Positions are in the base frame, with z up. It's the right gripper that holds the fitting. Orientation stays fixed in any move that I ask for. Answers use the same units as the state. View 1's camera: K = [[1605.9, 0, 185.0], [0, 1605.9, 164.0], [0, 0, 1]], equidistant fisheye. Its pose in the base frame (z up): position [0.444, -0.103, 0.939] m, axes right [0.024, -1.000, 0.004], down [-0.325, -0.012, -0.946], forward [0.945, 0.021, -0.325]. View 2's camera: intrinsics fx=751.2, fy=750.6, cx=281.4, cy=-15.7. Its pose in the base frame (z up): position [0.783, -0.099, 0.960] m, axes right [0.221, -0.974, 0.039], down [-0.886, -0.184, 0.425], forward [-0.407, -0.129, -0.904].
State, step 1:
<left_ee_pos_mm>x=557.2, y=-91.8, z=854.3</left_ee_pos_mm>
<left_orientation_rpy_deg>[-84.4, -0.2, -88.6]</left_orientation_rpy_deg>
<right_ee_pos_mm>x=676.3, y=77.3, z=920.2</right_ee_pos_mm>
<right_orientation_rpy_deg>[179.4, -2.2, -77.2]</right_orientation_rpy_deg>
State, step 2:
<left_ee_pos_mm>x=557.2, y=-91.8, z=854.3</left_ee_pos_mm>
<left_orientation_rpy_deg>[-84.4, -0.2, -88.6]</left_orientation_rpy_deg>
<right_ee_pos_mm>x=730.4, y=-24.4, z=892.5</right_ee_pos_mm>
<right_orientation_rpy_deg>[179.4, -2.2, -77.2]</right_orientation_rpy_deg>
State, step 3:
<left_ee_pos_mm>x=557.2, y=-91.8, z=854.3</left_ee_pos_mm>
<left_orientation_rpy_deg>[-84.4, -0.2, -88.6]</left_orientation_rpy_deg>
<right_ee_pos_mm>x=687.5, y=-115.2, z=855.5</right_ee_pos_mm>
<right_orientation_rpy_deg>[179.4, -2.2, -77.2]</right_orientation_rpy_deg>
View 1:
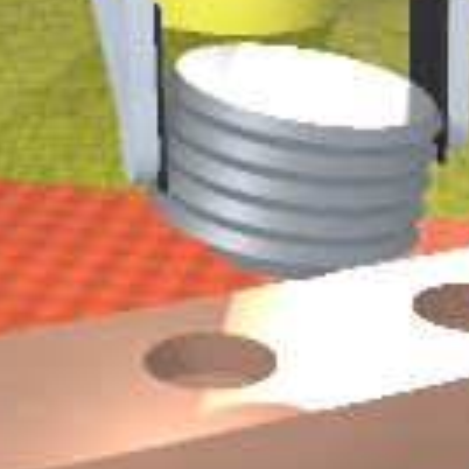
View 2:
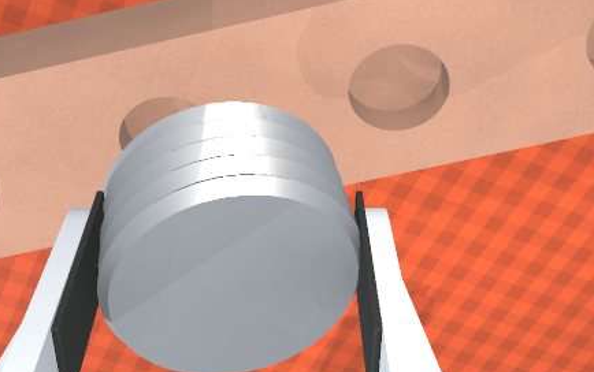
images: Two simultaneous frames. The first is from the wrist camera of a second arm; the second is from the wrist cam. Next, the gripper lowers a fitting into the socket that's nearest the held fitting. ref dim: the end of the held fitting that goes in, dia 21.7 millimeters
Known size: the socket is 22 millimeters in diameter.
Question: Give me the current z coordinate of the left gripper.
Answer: 854.3
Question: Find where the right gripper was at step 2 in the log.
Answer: x=730.4, y=-24.4, z=892.5
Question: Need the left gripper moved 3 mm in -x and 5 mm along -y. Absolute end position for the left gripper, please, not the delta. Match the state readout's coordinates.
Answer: x=554.2, y=-96.8, z=854.3
